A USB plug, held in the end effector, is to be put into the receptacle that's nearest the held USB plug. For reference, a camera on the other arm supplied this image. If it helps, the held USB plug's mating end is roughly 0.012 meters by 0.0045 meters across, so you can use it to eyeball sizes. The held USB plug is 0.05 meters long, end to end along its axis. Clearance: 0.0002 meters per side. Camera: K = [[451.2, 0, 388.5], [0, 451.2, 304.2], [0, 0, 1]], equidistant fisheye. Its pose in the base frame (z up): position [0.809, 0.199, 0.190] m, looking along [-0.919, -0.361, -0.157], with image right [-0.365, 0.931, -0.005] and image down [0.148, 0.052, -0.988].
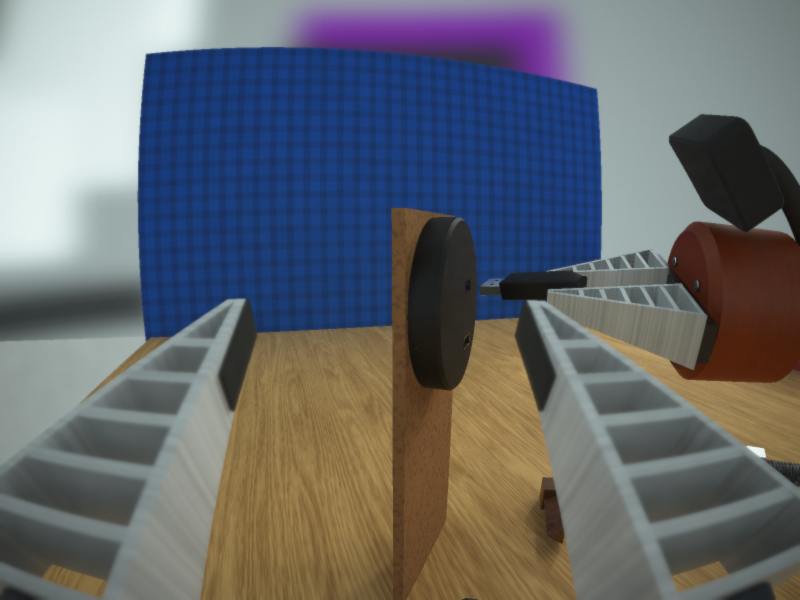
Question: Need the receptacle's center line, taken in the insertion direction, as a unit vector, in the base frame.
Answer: [0.00, -1.00, 0.00]

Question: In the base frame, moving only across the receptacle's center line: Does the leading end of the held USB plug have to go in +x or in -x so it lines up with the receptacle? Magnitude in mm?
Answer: Hard to tell from this view: somewhere between 5.0 mm -x and 5.0 mm +x. I'd look again from closer, or from another side.

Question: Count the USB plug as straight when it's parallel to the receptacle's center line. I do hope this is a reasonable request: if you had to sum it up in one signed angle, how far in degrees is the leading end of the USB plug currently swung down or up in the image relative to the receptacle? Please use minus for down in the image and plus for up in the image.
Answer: -4°

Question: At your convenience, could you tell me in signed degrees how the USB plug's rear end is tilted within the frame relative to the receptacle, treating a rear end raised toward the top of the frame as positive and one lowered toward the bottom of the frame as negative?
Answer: +4°

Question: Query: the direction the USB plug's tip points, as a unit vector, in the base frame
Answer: [-0.33, -0.94, -0.10]

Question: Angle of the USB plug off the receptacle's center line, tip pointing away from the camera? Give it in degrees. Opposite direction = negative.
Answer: +20

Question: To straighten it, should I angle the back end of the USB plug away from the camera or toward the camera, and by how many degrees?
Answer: Away from the camera, 20 degrees

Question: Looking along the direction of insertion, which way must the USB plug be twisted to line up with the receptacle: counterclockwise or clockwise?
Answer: clockwise

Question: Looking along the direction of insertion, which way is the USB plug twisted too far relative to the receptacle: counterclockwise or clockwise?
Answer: counterclockwise

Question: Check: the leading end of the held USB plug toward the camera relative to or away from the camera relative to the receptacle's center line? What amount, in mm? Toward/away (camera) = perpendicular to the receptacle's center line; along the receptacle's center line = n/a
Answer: Can't tell exactly from this view: somewhere between 8.0 mm toward and 3.0 mm away. I'd look again from closer, or from another side.

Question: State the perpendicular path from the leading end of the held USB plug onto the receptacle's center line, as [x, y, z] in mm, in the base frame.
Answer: [0.1, 0.0, 0.1]
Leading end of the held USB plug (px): [485, 286]
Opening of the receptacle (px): [467, 285]
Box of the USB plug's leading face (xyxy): [478, 278, 491, 295]
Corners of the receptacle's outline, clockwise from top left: [465, 282], [470, 280], [470, 289], [465, 292]
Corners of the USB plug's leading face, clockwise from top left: [478, 286], [489, 278], [491, 286], [480, 295]
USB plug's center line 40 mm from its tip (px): [560, 284]
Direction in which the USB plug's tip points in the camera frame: [-0.75, 0.00, 0.66]
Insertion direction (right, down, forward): [-0.93, -0.05, 0.36]
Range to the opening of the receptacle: 22.8 cm
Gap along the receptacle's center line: 8.8 mm
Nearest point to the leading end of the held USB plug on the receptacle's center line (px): [485, 286]
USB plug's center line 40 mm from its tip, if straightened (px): [565, 290]
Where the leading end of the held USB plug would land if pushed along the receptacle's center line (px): [467, 286]
